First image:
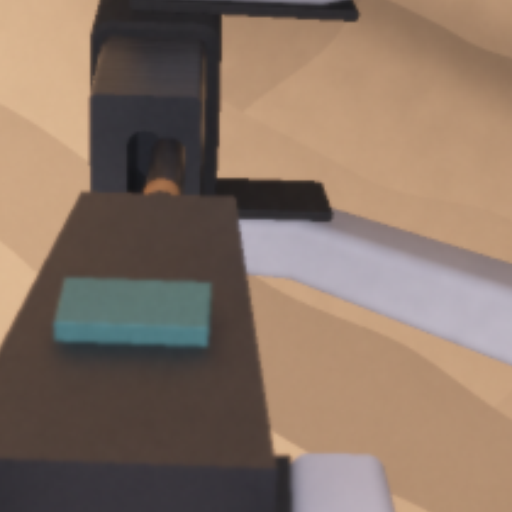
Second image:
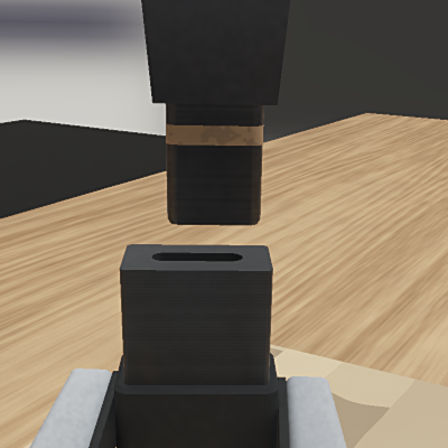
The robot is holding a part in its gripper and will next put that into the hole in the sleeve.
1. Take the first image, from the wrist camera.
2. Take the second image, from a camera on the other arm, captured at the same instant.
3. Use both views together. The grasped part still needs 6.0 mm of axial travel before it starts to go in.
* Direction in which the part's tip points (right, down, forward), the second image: [-0.02, 0.93, 0.36]
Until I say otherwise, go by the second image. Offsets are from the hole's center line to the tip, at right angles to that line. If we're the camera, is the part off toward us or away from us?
toward us
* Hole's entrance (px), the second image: (197, 256)
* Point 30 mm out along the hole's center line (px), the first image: (125, 325)
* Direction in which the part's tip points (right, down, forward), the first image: [0.02, -0.49, 0.87]
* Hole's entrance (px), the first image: (145, 187)
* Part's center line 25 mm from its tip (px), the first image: (151, 309)
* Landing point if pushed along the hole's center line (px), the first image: (171, 168)
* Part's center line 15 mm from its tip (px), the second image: (214, 111)
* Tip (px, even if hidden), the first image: (168, 191)
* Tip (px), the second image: (214, 222)
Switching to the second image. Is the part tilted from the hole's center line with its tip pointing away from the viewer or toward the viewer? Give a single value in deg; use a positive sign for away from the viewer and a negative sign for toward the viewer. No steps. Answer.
-1
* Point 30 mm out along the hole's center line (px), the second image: (197, 37)
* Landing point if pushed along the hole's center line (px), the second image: (213, 263)
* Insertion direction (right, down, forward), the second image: [-0.02, 0.93, 0.37]
